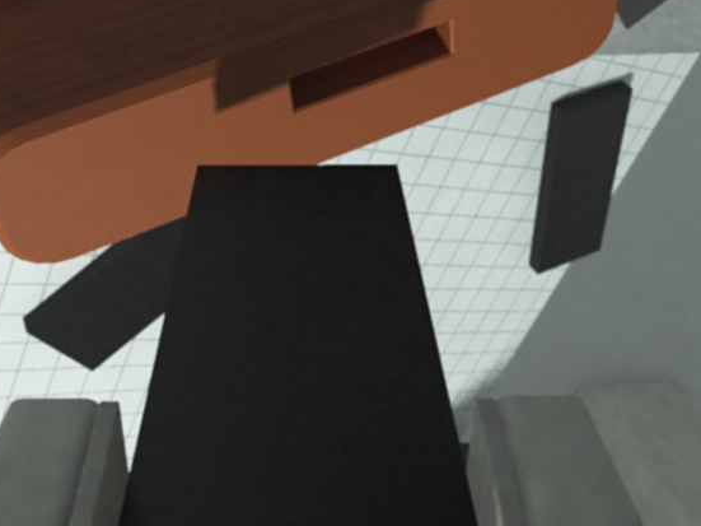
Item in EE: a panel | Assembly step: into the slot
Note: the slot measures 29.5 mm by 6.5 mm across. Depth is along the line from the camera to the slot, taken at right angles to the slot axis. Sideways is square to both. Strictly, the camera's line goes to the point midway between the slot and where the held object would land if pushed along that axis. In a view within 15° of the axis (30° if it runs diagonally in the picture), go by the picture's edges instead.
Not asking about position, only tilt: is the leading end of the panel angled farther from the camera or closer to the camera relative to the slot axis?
farther
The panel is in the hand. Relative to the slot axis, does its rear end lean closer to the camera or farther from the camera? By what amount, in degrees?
closer, 22.7°
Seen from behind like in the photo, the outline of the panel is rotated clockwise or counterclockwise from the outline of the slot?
clockwise
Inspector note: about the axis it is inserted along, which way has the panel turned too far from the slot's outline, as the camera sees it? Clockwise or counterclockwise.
clockwise
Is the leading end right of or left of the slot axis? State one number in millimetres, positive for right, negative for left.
-20.7
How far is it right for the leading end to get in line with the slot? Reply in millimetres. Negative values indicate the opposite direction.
20.7
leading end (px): x=297, y=182
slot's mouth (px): x=374, y=66
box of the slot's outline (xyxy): [290, 21, 451, 111]
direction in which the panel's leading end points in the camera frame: [-0.01, -0.41, 0.91]
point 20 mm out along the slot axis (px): x=435, y=131
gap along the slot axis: 16.8 mm
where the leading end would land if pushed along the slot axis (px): x=256, y=121
